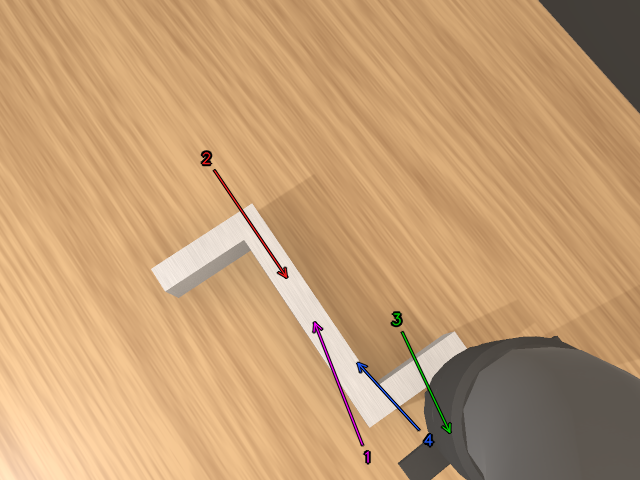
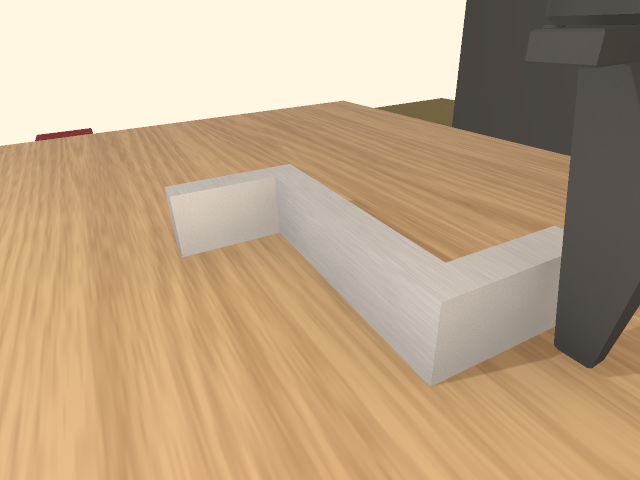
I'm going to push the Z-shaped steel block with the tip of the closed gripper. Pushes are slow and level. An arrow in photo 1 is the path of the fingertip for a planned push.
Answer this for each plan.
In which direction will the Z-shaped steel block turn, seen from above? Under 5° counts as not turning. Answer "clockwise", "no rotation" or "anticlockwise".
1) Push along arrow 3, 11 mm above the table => clockwise
